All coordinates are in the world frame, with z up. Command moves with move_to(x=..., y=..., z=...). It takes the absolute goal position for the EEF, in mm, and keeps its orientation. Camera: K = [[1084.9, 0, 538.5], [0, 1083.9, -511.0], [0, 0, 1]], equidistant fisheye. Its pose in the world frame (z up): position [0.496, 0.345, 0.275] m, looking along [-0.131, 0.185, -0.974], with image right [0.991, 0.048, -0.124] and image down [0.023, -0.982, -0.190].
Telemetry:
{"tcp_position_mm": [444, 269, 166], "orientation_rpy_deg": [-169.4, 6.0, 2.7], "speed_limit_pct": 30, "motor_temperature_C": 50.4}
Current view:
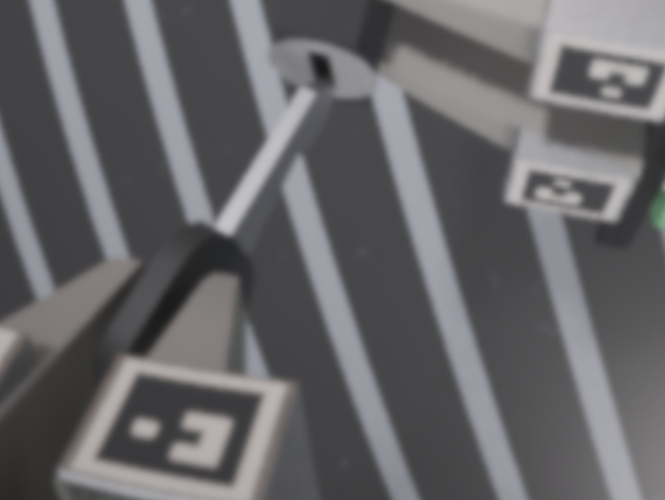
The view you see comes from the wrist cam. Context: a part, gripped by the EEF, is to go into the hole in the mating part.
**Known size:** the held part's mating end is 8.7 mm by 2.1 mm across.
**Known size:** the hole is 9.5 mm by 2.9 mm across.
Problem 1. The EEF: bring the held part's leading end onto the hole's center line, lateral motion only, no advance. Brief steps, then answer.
Now at [444, 269, 166]
Move by [0, 3, 2]
x: 444 + 0 = 444
y: 269 + 3 = 272
z: 166 + 2 = 168
Answer: move_to(x=444, y=272, z=168)
